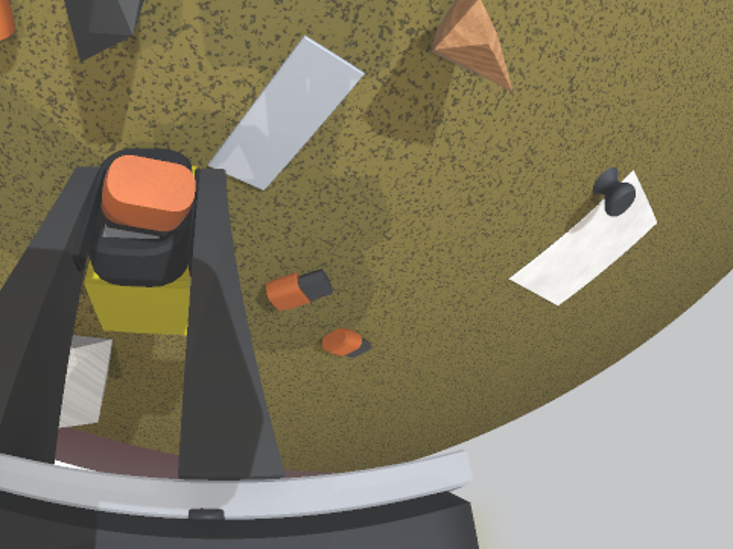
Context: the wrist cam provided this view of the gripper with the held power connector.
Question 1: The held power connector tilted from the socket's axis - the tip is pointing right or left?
left

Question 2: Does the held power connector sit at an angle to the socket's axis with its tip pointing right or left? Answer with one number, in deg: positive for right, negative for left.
-8

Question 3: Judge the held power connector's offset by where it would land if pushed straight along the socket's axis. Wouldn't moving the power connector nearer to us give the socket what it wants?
No

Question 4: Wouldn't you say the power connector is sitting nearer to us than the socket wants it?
Yes

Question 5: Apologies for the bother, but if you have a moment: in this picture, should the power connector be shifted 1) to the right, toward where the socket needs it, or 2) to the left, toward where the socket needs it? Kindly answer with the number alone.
2

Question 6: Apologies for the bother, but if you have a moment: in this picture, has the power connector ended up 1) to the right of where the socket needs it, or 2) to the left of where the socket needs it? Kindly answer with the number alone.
1

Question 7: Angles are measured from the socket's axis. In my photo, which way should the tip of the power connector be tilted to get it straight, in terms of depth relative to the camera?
Toward the camera

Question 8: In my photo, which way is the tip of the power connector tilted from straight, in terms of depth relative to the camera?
Away from the camera

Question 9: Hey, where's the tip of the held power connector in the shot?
[137, 218]

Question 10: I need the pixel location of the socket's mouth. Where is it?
[132, 227]

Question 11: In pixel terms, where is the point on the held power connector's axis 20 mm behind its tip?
[145, 198]

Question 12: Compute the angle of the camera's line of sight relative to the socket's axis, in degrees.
43

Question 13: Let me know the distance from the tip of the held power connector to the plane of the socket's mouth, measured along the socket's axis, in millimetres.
7.1

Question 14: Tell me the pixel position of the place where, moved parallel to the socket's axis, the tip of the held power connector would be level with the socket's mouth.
[140, 234]
